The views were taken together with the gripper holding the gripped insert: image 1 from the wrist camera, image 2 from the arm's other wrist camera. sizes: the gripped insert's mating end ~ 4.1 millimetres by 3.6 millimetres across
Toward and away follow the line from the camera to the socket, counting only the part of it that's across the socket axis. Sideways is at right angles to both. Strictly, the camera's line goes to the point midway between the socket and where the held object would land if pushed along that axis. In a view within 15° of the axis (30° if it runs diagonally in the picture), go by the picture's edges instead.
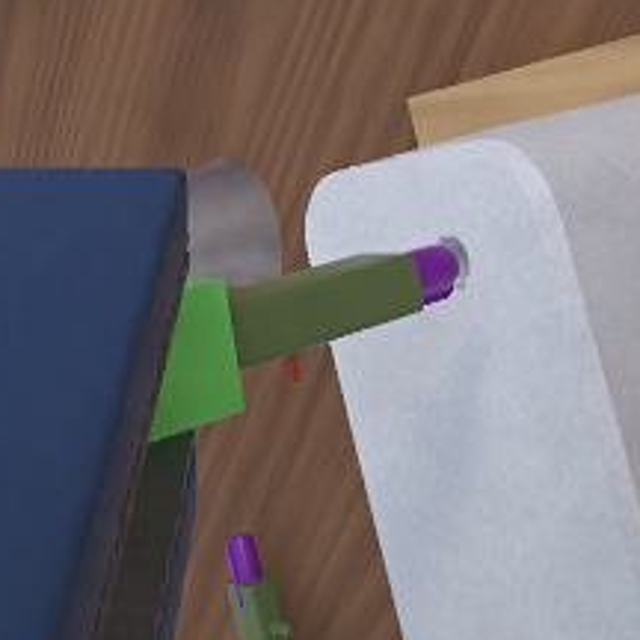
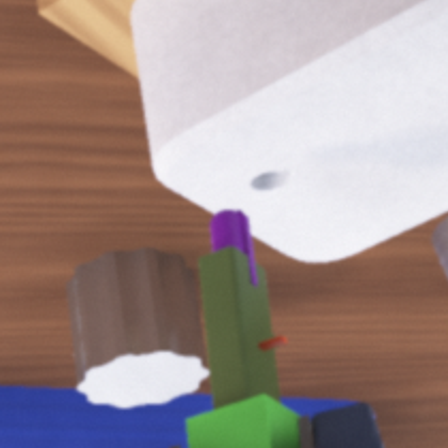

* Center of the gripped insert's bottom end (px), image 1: [447, 264]
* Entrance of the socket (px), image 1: [452, 259]
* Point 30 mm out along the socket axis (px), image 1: [137, 368]
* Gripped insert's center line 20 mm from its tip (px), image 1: [229, 330]
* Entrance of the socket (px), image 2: [269, 182]
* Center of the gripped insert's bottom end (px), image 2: [226, 215]
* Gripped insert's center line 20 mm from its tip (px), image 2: [246, 395]
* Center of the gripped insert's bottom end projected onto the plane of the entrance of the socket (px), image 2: [215, 156]
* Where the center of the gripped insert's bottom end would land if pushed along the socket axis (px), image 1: [516, 240]
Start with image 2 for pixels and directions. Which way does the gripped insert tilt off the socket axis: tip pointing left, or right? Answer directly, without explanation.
Right
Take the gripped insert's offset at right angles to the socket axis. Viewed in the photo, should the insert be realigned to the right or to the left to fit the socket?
Right
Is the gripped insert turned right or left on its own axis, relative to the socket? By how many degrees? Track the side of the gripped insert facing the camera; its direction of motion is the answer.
Right, 5.3°
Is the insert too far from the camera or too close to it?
Too close to the camera, by 7.1 mm.
